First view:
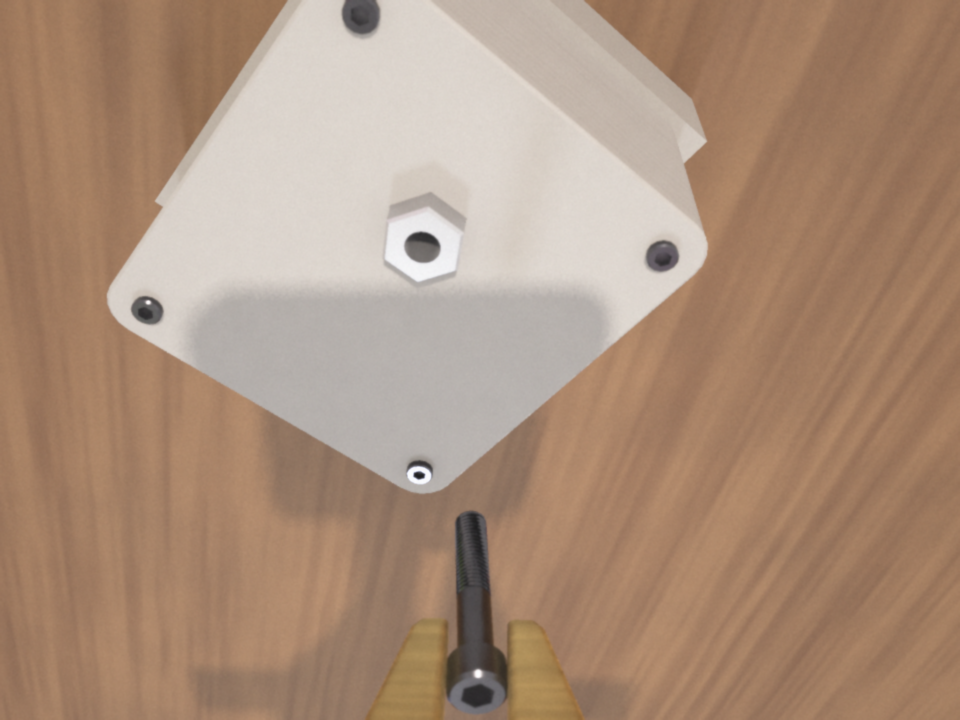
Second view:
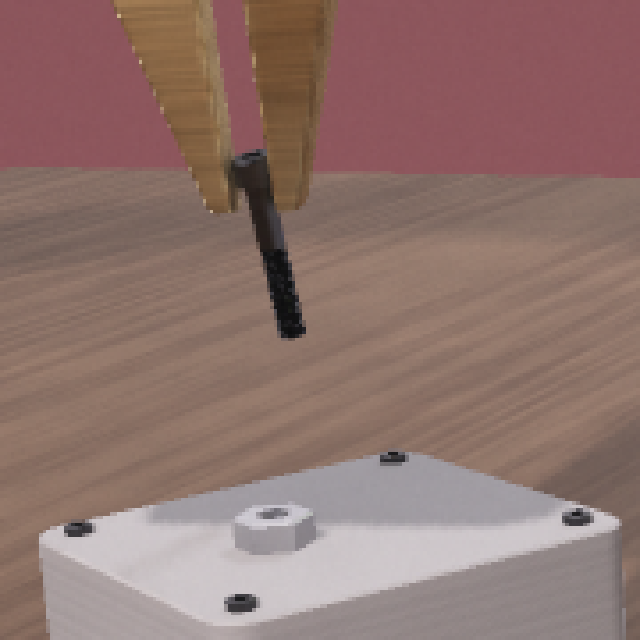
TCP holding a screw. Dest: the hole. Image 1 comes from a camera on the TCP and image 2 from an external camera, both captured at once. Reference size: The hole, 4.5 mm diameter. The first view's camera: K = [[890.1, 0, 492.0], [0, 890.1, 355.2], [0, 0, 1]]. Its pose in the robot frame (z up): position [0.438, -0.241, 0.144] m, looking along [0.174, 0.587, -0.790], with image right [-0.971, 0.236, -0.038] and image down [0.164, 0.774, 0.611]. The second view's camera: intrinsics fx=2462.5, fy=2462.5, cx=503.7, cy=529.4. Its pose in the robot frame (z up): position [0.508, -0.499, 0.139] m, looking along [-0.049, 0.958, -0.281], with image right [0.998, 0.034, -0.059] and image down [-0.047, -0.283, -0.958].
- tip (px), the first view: [470, 522]
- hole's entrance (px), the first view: [422, 247]
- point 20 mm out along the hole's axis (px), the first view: [402, 348]
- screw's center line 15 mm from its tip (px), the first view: [474, 611]
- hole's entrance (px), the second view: [273, 513]
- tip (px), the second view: [292, 335]
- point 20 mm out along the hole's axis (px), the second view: [259, 364]
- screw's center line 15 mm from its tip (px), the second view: [269, 233]
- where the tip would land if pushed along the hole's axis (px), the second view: [302, 456]
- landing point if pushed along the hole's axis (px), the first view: [477, 426]
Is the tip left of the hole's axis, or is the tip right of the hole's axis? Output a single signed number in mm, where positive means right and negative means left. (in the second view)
4.7
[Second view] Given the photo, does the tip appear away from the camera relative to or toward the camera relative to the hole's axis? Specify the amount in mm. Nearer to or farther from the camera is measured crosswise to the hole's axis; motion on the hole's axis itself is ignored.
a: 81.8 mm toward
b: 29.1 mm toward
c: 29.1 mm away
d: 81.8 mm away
c
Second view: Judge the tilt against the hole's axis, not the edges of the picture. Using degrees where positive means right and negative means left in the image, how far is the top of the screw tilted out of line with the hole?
-8°
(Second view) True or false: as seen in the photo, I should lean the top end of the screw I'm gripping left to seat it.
False
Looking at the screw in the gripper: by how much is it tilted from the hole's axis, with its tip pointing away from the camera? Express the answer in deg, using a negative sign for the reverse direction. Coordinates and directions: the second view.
6
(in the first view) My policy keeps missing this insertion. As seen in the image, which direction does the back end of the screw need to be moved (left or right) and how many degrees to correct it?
Left, 4 degrees
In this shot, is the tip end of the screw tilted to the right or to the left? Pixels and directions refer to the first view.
It's tilted to the left.
